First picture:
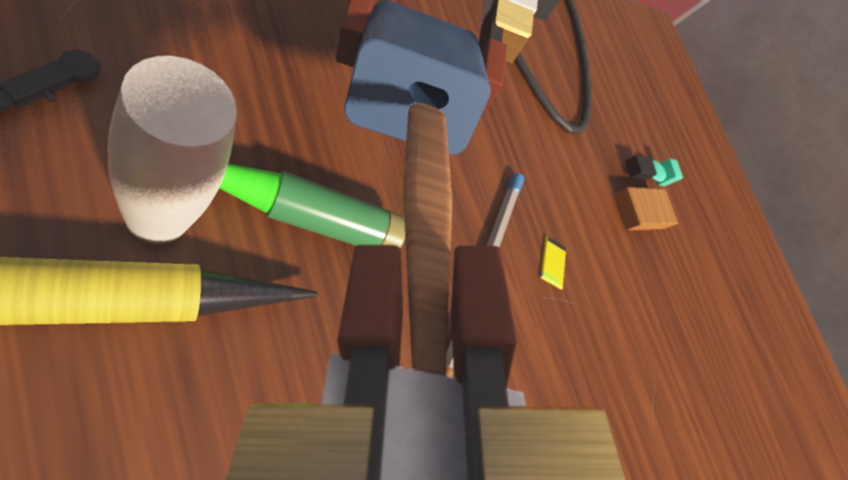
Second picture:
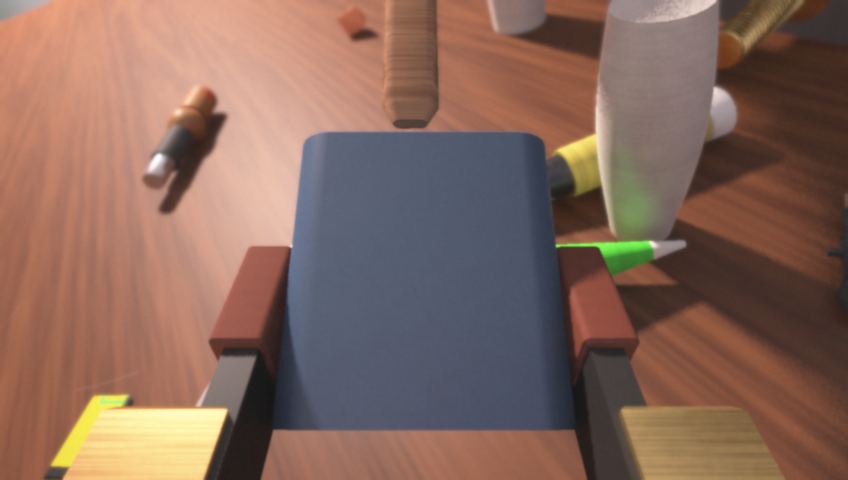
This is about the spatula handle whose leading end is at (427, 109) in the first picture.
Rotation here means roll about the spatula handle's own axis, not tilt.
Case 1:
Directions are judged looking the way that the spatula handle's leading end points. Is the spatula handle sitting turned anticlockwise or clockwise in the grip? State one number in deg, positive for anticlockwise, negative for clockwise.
-19
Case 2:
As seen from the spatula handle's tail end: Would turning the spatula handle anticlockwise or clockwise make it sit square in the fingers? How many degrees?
anticlockwise, 19°
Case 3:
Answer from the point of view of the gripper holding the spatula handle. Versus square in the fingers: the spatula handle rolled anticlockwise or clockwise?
clockwise
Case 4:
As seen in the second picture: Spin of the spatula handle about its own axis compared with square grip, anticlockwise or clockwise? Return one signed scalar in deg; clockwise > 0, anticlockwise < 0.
-19
